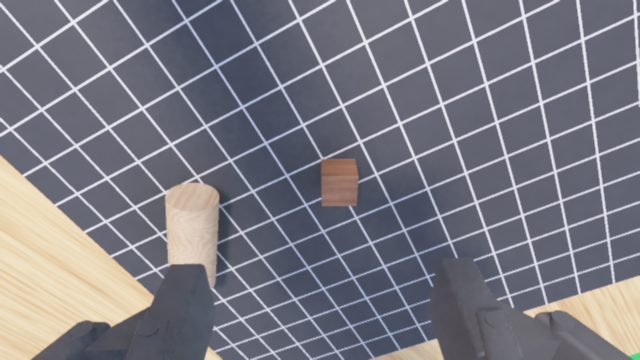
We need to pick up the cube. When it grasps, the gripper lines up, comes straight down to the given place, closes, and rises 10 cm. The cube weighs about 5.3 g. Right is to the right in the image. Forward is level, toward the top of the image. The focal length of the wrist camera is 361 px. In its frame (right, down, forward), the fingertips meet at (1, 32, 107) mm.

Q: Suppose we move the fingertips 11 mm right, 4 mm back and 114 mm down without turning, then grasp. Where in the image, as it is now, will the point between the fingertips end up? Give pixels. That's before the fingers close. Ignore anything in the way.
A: (337, 139)

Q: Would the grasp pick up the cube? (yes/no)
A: no
